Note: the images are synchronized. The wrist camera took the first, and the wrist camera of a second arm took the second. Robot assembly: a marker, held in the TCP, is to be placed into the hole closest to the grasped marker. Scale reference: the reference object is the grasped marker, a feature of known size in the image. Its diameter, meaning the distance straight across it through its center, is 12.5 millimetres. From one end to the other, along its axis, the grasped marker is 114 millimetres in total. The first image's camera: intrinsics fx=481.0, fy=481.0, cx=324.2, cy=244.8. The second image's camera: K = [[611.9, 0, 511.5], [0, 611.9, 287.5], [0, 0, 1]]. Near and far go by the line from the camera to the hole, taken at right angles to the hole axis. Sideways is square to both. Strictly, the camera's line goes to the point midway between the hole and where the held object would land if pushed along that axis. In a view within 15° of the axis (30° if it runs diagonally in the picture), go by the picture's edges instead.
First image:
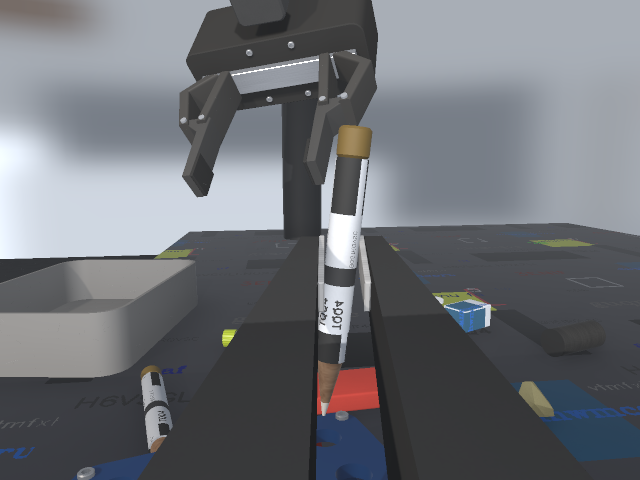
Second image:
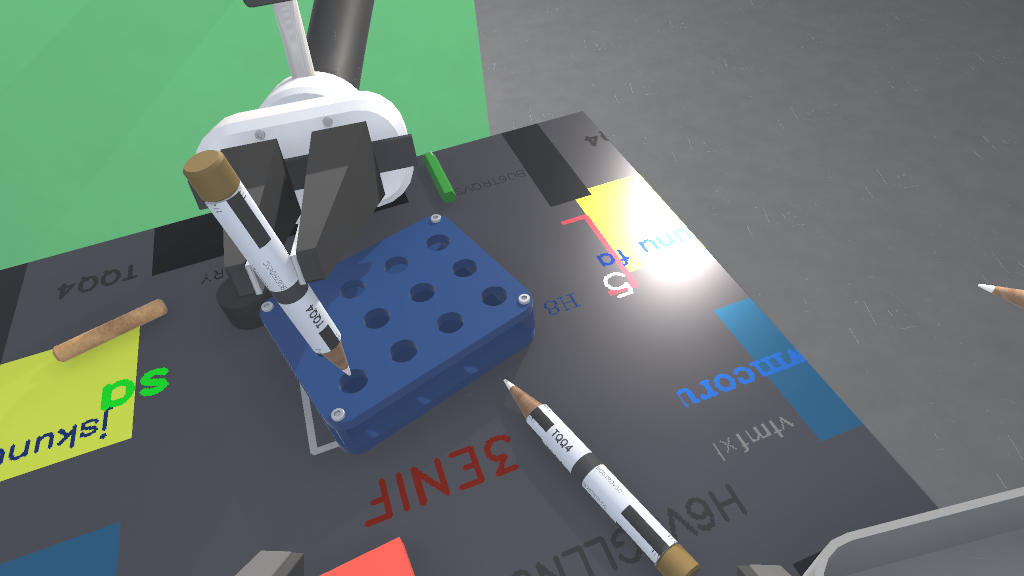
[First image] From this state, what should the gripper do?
Swing the marker's upper end 6.6° to the left, pivoting on its bottom. Move the marker 2.5 mm nearer to the camera. Then guide it straight in.
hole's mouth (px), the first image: (325, 437)
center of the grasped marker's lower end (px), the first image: (323, 415)
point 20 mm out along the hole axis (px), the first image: (324, 390)
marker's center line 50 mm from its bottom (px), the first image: (337, 295)
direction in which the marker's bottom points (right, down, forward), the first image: [-0.10, 0.98, 0.15]
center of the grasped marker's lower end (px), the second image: (349, 374)
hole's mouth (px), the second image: (353, 381)
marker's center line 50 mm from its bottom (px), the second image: (298, 300)
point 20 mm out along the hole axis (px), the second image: (340, 353)
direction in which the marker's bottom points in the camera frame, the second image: [0.19, 0.65, 0.73]
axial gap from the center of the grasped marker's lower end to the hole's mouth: 8.4 mm
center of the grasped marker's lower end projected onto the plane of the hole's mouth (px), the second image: (354, 385)
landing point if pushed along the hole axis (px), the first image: (323, 434)
